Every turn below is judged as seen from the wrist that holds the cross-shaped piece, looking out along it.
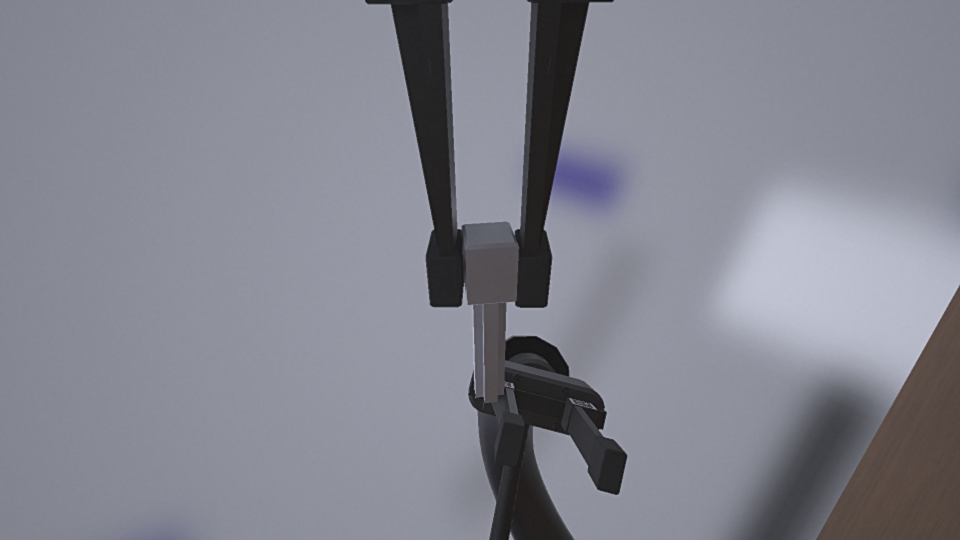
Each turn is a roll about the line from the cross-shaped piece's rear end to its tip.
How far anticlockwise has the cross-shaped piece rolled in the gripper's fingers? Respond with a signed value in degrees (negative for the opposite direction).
8
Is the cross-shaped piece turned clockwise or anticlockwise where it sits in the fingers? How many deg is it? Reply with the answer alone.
8 degrees anticlockwise
